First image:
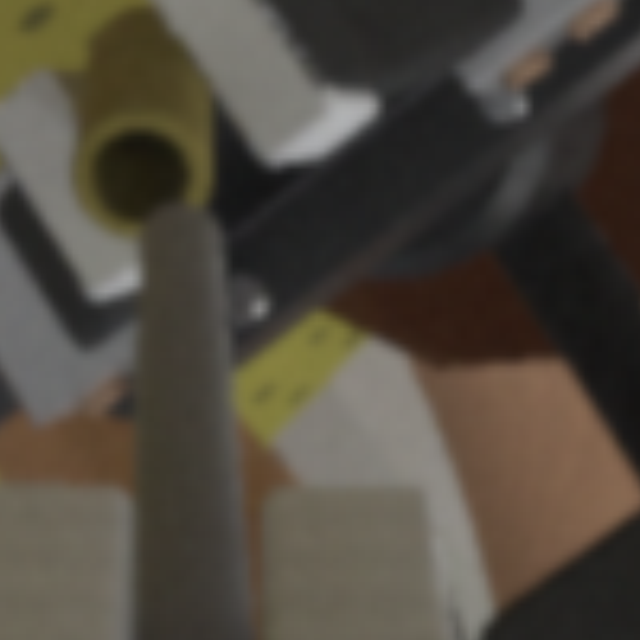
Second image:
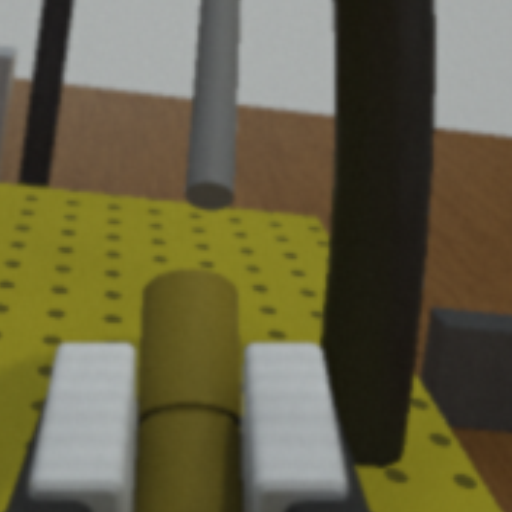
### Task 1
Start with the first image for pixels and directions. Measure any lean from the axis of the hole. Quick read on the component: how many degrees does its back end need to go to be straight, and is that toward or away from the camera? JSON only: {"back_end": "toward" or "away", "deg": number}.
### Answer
{"back_end": "away", "deg": 3.3}
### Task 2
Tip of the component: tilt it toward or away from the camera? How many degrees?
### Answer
Toward, 3.3°
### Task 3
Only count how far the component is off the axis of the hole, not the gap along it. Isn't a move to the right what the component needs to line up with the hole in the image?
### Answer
No
